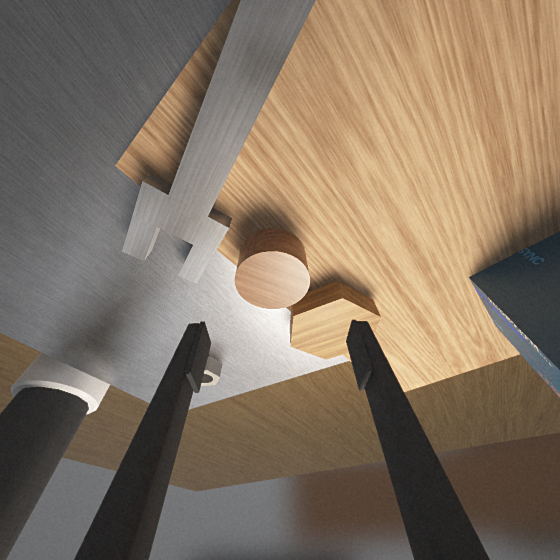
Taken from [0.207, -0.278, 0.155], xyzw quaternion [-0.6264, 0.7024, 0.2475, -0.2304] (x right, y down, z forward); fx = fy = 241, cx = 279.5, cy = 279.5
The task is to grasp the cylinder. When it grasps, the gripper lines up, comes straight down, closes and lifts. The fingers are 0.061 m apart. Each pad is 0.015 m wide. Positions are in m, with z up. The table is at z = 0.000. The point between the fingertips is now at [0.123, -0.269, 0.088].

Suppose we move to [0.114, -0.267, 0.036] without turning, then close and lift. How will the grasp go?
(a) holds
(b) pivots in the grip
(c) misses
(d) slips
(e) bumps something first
c

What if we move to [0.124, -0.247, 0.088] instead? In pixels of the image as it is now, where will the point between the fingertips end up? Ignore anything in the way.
[228, 333]

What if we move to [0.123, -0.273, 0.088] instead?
[287, 330]
